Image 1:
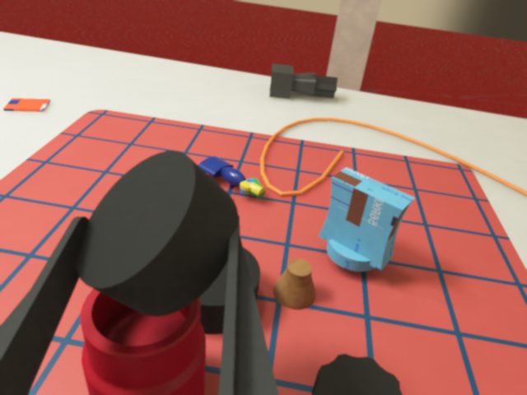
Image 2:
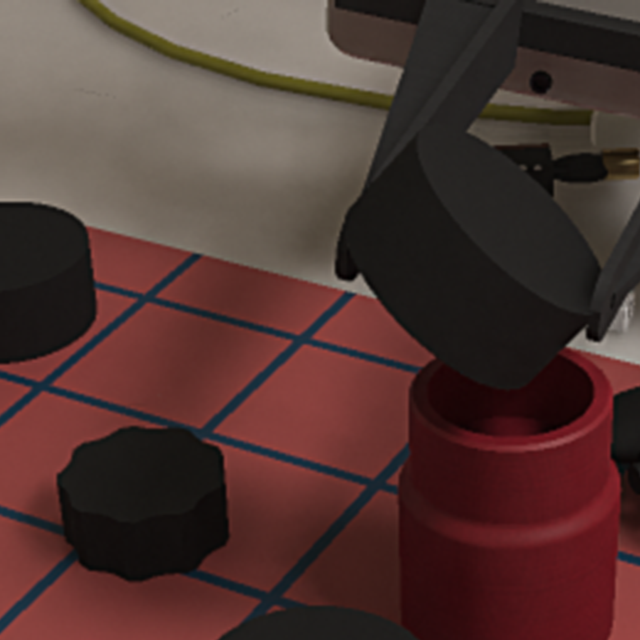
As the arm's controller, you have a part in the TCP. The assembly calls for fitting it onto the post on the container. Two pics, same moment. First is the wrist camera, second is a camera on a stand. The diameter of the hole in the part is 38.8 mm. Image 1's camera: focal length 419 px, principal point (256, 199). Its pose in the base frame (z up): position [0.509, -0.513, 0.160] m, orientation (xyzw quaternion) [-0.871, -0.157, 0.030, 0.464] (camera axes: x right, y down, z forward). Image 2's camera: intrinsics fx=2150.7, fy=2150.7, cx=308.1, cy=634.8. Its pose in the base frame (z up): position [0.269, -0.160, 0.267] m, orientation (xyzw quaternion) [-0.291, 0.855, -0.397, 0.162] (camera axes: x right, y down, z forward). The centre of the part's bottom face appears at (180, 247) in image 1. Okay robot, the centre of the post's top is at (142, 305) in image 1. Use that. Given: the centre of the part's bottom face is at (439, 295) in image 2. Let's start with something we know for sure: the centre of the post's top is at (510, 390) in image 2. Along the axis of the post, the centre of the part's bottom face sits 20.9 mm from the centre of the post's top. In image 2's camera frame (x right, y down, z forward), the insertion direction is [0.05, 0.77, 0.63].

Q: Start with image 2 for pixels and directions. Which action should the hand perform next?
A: Swing the part's tail end 41° left, pivoting on its bottom. Move the part 13 mm right and 2 mm away from the camera. Then guide it straight on.
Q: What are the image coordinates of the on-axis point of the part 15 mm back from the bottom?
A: (496, 236)
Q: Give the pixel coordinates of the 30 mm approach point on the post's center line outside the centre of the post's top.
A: (512, 243)
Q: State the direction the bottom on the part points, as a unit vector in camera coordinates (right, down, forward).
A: [-0.62, 0.59, 0.51]
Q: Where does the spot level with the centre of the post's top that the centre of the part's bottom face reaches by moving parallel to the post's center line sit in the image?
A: (440, 395)
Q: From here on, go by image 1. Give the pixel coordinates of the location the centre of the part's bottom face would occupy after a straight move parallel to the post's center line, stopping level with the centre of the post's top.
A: (181, 294)
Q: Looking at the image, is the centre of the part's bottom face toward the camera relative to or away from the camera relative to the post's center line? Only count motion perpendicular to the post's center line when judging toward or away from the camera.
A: Away
